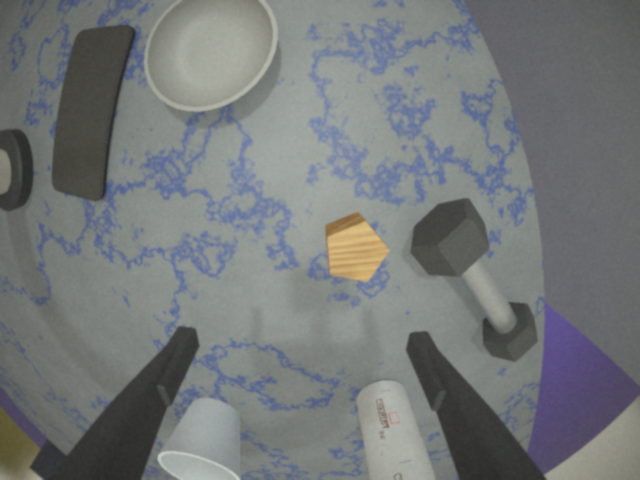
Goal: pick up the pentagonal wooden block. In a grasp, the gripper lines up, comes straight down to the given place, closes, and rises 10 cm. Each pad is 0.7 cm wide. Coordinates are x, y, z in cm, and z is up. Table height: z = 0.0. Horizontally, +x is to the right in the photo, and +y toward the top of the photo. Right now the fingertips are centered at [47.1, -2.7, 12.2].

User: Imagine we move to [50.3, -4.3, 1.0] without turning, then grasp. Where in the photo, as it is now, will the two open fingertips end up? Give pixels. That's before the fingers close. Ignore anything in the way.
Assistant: [294, 262] and [399, 263]

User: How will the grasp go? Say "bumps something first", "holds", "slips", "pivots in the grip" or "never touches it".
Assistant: holds

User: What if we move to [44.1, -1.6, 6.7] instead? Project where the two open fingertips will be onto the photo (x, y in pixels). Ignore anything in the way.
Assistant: [178, 257] and [322, 262]

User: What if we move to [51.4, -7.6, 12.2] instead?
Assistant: [313, 418] and [467, 402]

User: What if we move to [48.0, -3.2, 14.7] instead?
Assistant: [202, 395] and [448, 392]

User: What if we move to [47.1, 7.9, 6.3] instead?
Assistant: [222, 74] and [383, 77]
